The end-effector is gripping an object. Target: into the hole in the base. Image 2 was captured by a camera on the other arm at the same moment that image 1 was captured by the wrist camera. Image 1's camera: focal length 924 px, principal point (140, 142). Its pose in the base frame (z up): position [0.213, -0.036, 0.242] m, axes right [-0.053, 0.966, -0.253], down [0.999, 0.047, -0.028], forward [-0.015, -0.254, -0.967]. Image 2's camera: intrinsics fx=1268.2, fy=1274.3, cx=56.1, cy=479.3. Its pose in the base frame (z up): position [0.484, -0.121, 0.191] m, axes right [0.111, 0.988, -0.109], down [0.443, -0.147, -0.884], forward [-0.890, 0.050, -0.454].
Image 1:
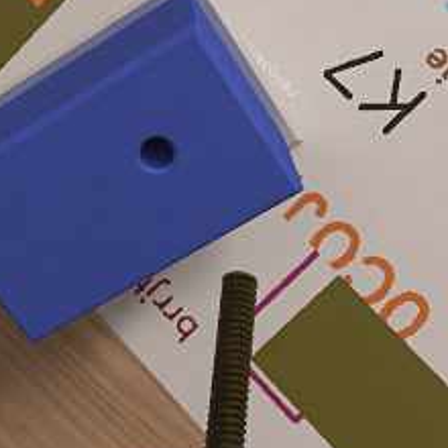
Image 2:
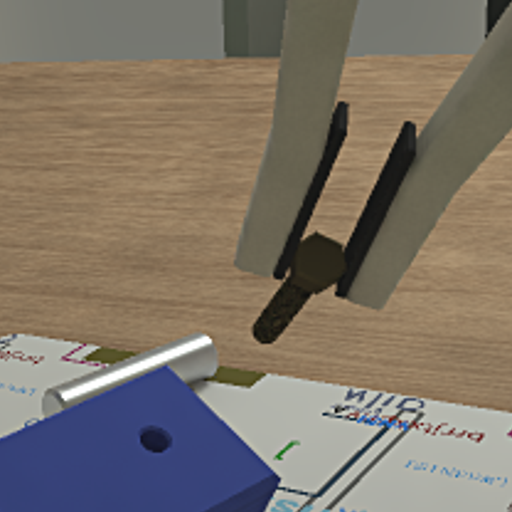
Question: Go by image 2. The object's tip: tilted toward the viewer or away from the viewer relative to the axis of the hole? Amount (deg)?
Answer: Away, 30 degrees
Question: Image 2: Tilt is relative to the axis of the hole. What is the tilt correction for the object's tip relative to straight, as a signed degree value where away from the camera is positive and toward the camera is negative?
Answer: -30°
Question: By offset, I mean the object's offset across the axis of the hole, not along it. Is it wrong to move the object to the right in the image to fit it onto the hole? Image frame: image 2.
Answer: Yes
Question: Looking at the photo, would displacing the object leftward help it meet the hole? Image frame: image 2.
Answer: Yes
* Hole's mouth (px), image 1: (156, 154)
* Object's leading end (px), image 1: (240, 279)
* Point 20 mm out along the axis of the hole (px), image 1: (159, 197)
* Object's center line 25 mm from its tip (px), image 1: (226, 426)
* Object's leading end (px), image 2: (265, 331)
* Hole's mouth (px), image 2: (155, 439)
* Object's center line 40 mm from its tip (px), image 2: (315, 264)
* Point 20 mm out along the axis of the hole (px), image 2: (177, 380)
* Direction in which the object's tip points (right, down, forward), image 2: [-0.07, 0.19, 0.98]
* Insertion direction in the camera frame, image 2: [-0.20, 0.64, 0.74]
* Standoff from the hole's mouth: 41.1 mm
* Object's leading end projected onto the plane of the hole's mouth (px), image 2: (209, 457)
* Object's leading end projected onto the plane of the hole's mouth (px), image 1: (219, 176)
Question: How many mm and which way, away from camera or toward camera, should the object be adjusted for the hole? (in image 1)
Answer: 6.5 mm toward the camera.
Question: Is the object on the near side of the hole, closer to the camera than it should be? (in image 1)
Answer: No
